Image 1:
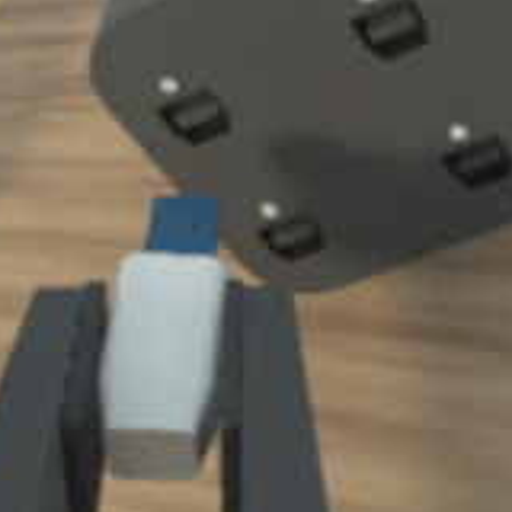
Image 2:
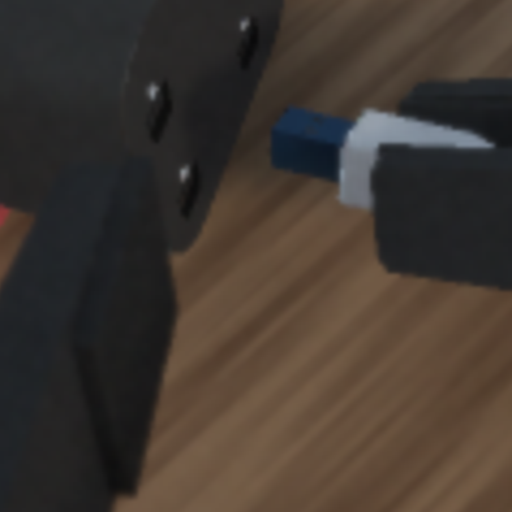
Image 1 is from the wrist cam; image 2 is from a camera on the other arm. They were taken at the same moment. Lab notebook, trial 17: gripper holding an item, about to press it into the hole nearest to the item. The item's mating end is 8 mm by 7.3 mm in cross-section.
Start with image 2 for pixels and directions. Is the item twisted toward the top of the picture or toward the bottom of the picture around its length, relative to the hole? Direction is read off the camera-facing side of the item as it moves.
Up

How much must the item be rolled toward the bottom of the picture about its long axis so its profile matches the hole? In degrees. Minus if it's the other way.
32
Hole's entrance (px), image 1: [197, 118]
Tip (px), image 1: [187, 216]
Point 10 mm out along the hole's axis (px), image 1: [188, 167]
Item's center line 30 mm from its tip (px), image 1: [157, 414]
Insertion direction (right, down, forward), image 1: [0.03, -0.61, 0.79]
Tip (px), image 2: [278, 137]
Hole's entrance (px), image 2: [159, 114]
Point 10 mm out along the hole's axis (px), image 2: [218, 128]
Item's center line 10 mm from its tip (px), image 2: [339, 152]
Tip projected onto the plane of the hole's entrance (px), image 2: [162, 109]
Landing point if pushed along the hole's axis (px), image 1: [203, 117]

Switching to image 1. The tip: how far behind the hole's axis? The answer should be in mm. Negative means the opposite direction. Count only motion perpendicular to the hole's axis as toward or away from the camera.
-0.4
